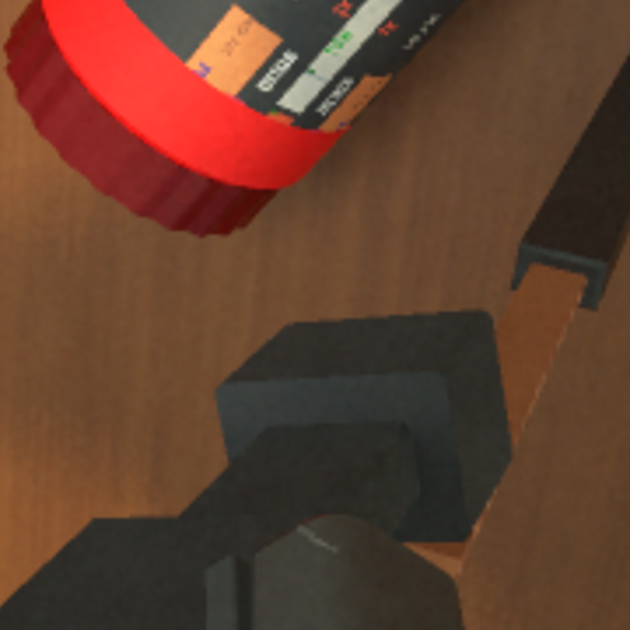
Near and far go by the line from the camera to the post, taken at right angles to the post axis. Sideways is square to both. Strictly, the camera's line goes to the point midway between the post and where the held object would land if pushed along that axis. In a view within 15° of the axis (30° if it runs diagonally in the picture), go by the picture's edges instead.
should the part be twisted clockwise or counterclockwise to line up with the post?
clockwise
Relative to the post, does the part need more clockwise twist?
Yes.
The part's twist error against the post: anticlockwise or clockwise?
The twist error is anticlockwise.
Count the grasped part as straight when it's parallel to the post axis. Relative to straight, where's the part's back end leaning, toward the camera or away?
It's leaning toward the camera.
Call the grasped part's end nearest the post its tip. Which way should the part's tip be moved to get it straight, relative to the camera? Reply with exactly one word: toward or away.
toward
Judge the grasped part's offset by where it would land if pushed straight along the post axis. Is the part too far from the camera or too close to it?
Too close to the camera, by 18 mm.
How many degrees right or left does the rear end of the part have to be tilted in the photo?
3° right.
